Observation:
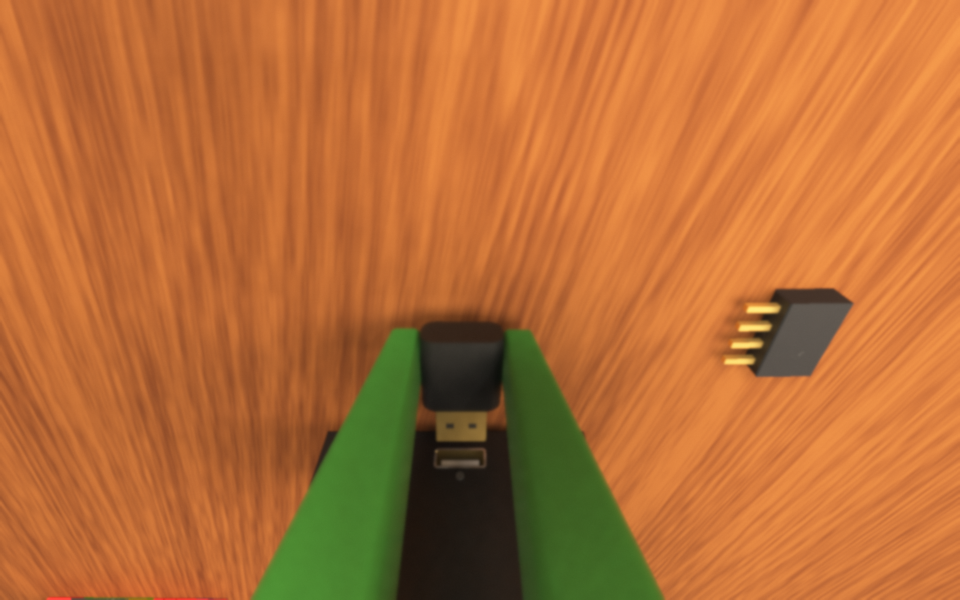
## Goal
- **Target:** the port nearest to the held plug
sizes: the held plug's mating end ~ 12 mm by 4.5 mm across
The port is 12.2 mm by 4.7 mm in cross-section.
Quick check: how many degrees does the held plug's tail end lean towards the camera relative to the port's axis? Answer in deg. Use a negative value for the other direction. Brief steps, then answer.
If it were straight, the held plug would be seen about 39° from end-on
It's seen about 39° from end-on
Its tail end leans 39 - 39 = 0°
Answer: 0

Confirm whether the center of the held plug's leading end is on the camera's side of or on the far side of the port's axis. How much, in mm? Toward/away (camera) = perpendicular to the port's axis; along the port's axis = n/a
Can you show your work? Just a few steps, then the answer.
Tip at (461, 434), port at (460, 457)
Gap along the axis ≈ 7.4 mm
Pushed straight in, it lands at (461, 452)
Its miss has a component of 5.2 px away from the camera
Scale that way ≈ 3.35 px/mm
Offset = 5.2 / 3.35 = 1.6 mm
Answer: Far side, 1.6 mm

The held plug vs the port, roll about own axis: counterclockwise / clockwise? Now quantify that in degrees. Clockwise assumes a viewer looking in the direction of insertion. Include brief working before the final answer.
Across its tip, its midline runs from (437, 434) to (485, 433)
Matched to the port, that would run from (437, 434) to (485, 434)
So it's rolled about 0°
Answer: 0°

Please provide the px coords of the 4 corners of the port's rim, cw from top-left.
(436, 450), (483, 450), (484, 466), (435, 466)

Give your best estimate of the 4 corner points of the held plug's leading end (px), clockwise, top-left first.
(437, 426), (484, 426), (485, 441), (436, 441)

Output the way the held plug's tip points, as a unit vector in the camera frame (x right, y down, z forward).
[-0.03, 0.83, 0.55]

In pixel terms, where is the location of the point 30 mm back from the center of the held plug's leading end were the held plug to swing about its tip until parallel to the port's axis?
(462, 340)
